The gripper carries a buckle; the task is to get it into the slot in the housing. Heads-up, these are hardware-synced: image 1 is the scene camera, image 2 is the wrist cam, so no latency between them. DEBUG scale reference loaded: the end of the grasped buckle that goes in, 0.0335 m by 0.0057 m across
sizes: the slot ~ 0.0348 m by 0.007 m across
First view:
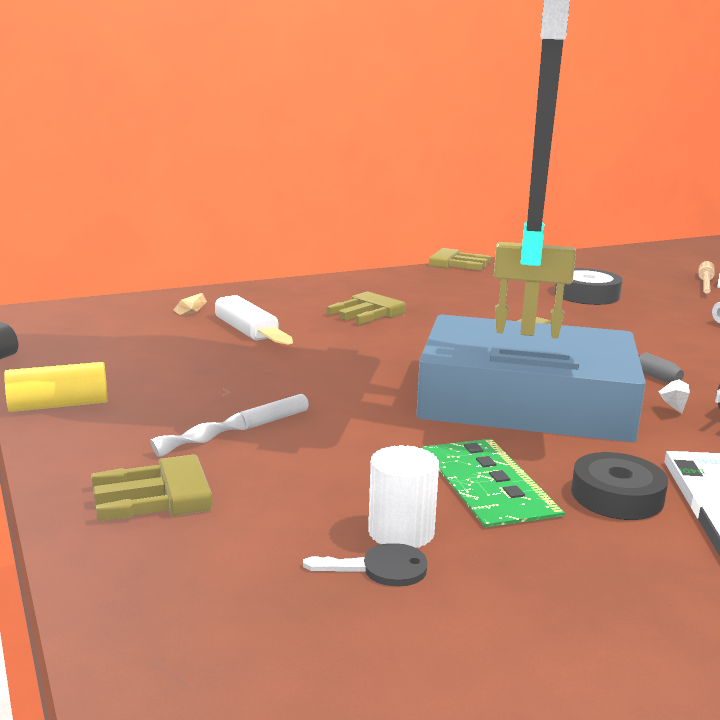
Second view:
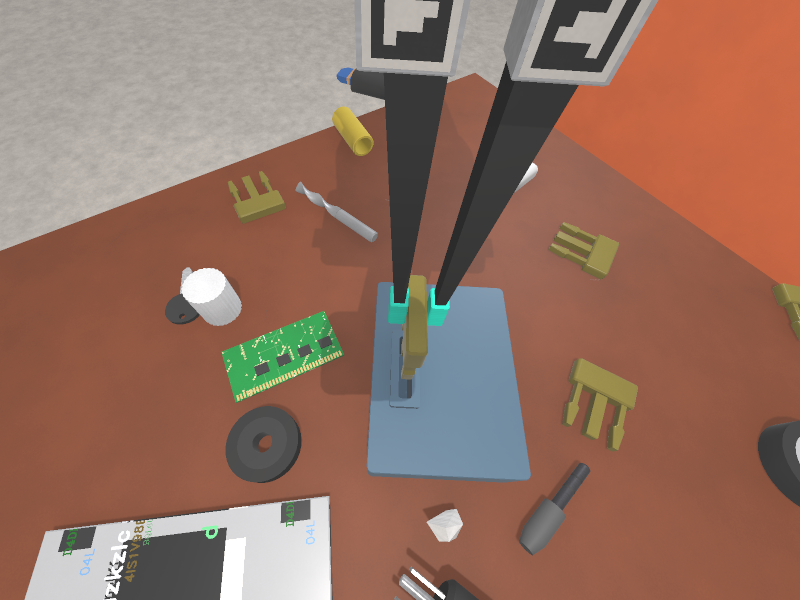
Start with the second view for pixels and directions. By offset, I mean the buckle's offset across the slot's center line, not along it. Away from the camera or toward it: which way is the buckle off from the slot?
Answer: away
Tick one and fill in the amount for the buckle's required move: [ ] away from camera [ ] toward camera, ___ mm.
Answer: Toward camera, 4 mm
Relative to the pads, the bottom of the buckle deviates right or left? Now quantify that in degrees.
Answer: 0 degrees
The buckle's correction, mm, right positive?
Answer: 1 mm
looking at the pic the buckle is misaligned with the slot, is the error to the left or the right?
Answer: to the left
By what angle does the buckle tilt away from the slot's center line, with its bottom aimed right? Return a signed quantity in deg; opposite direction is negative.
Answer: 0
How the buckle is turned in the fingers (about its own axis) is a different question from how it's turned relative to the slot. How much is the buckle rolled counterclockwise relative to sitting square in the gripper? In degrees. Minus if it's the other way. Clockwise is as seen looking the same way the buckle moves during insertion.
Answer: 0
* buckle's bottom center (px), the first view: (527, 334)
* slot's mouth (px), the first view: (534, 354)
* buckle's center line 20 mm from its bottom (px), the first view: (531, 295)
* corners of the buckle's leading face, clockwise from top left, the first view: (496, 329), (558, 335), (558, 338), (496, 333)
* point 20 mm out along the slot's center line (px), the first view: (538, 316)
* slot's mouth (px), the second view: (405, 366)
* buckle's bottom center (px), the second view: (406, 351)
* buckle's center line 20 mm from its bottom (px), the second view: (410, 335)
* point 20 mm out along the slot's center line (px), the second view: (409, 352)
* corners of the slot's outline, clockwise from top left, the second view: (399, 336), (411, 337), (411, 398), (398, 398)
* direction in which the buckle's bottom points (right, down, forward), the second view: [-0.04, 0.50, 0.87]
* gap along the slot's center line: 1.1 cm
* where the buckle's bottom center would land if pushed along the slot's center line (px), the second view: (404, 358)
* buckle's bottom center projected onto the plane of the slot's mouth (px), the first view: (525, 353)
